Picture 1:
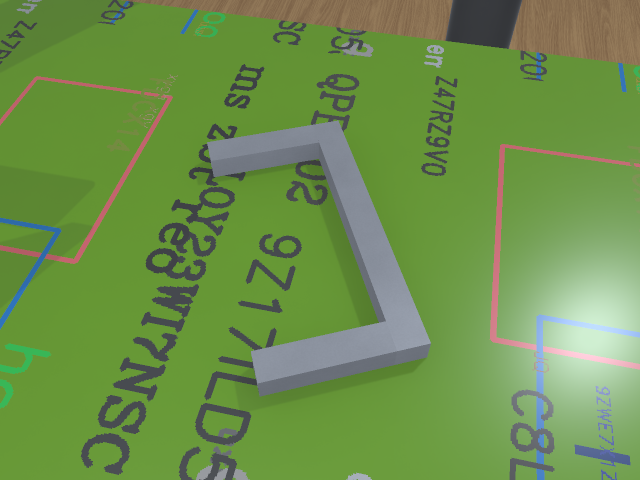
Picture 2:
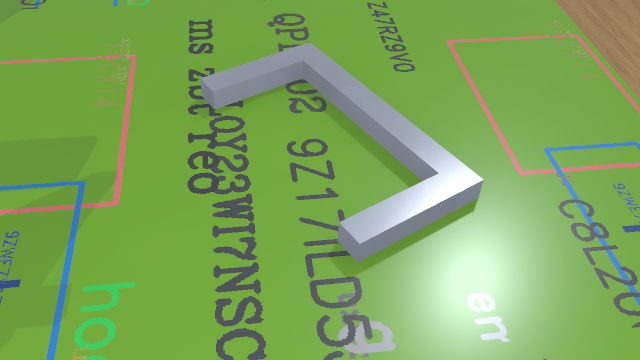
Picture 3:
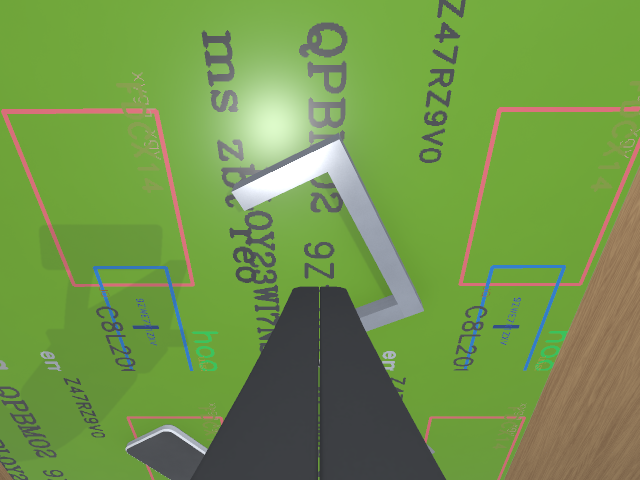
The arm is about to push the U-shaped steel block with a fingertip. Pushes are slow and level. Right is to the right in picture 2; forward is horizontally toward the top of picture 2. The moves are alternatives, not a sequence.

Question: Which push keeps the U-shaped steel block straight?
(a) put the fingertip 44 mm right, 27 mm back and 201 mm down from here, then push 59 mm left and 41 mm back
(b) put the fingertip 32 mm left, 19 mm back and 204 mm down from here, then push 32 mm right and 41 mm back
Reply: (b)

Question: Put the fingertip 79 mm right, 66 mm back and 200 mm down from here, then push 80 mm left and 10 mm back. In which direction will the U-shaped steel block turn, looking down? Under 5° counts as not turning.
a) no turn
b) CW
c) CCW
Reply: c

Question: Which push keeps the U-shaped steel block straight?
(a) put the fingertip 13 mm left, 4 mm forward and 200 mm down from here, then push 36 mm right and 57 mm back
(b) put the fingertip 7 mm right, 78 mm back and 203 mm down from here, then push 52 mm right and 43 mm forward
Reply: (a)

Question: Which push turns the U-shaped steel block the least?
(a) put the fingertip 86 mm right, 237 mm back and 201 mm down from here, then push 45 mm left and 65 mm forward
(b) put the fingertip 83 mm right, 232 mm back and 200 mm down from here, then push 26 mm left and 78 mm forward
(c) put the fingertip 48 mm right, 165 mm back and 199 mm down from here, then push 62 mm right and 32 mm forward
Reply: (b)

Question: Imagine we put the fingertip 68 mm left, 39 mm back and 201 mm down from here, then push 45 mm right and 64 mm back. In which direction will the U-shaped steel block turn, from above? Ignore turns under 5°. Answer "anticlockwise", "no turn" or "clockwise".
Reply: anticlockwise

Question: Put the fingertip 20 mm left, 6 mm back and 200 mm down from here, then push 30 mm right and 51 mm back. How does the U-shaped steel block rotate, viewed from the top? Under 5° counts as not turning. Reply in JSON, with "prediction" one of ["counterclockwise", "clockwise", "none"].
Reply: {"prediction": "none"}
